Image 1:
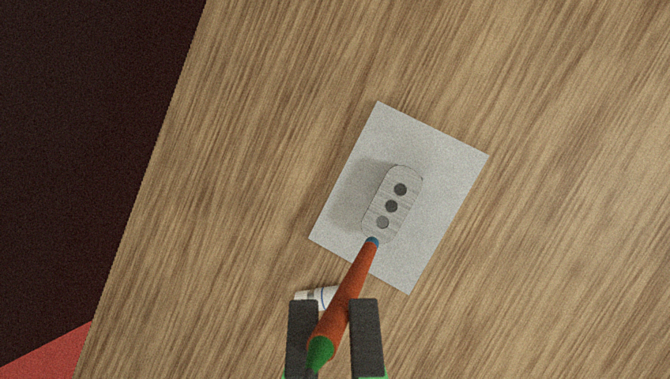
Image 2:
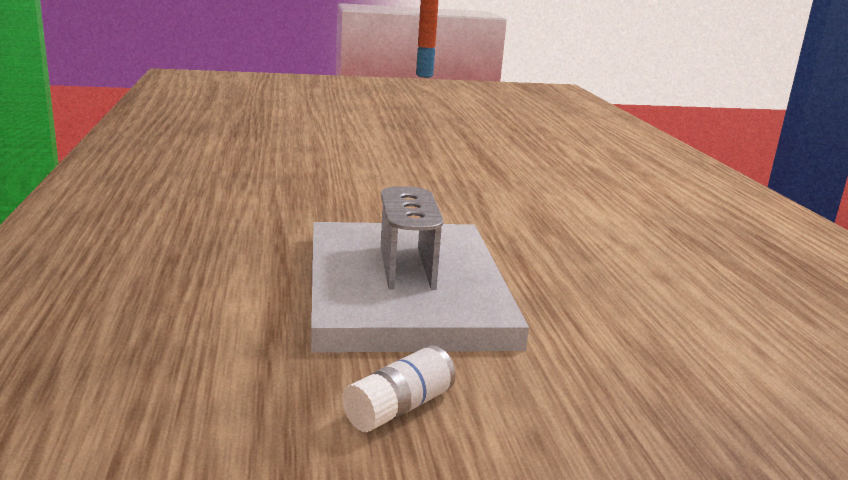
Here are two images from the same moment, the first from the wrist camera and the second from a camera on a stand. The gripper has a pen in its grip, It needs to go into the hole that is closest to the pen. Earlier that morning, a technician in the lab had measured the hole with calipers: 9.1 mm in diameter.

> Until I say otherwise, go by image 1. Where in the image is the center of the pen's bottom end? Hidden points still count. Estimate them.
(372, 243)
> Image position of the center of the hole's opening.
(382, 222)
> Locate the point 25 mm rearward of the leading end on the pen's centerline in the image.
(366, 253)
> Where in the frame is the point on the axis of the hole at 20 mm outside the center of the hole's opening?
(379, 227)
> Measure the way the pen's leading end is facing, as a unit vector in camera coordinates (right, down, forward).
[0.21, -0.09, 0.97]
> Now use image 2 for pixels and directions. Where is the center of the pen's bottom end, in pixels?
(424, 76)
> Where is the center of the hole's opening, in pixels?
(415, 214)
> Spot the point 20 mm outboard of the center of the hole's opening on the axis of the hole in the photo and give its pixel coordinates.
(417, 177)
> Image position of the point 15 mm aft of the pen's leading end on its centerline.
(426, 44)
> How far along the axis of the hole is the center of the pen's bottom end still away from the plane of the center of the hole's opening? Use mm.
69.9 mm
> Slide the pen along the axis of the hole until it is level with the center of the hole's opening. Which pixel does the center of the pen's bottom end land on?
(415, 214)
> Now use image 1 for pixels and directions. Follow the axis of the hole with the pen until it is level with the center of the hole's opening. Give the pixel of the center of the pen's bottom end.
(382, 222)
